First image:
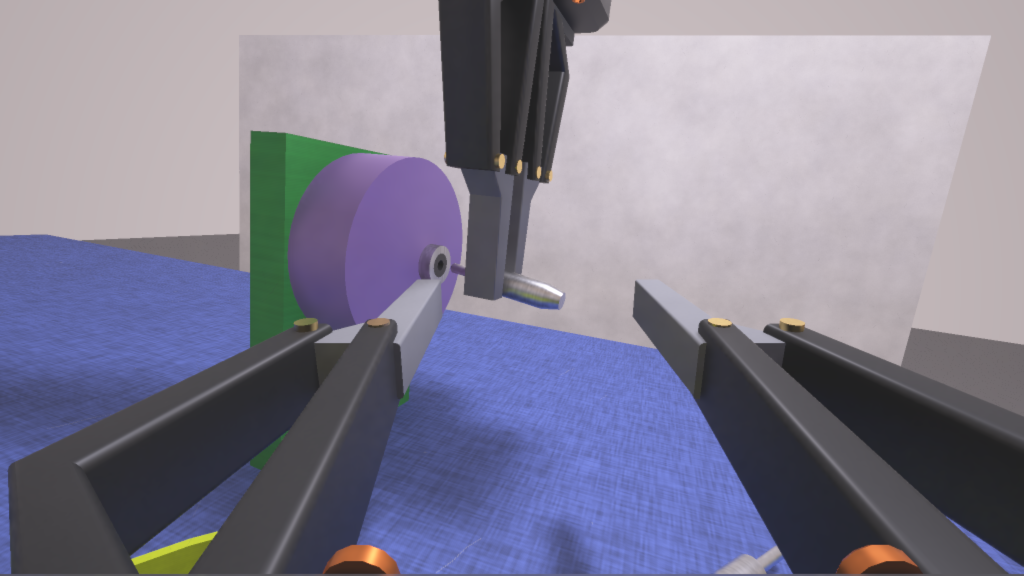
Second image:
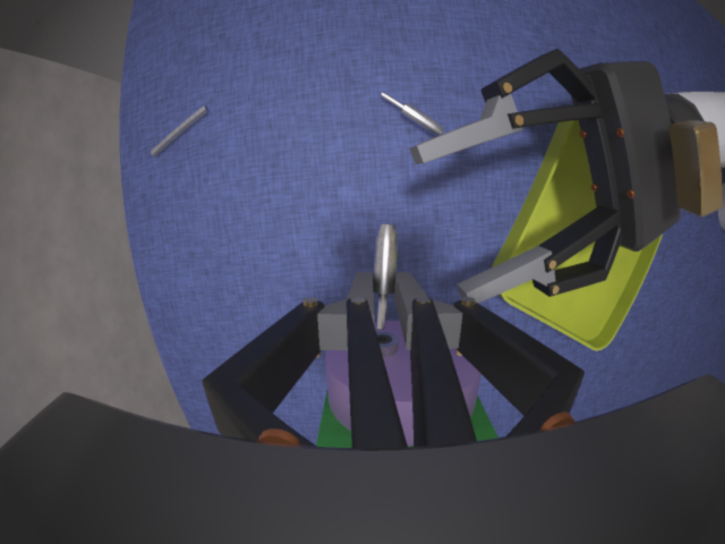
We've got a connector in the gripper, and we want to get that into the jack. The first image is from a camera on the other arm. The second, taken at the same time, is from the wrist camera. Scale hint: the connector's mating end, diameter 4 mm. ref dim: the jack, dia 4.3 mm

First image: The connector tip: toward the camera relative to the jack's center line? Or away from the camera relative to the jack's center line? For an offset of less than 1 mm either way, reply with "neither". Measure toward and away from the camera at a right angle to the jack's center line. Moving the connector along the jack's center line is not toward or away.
neither
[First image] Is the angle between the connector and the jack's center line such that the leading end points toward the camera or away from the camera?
Away
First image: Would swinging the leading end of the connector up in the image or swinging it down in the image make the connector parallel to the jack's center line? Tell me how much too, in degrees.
6° down
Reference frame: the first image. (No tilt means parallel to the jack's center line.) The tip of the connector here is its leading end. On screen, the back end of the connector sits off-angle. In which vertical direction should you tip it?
Up
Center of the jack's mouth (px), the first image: (440, 265)
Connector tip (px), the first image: (452, 267)
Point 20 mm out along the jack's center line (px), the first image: (484, 273)
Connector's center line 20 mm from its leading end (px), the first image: (495, 280)
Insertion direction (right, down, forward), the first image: [-0.92, -0.16, 0.36]
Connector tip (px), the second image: (380, 328)
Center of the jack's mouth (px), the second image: (381, 339)
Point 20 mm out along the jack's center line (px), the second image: (382, 299)
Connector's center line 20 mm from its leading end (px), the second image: (383, 287)
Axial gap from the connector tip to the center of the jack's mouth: 5 mm
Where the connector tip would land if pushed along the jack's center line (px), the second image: (380, 339)
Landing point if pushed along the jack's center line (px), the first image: (441, 265)
